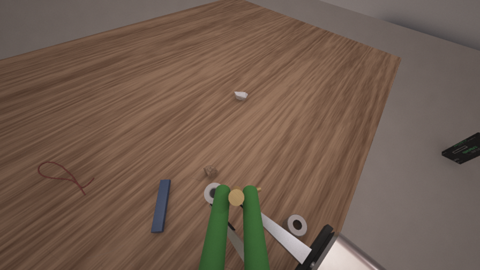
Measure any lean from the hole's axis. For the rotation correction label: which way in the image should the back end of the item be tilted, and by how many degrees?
Left, 4.1°

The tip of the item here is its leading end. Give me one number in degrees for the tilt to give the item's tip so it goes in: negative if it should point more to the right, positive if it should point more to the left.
-4.1°

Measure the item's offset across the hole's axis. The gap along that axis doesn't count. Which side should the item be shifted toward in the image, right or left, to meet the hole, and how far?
Left, 22.9 mm

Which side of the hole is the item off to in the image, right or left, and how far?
Right, 22.9 mm

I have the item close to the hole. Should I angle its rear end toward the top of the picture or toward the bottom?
Top

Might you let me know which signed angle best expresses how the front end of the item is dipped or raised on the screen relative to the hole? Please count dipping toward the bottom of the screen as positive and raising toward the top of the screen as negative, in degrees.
-12.7°
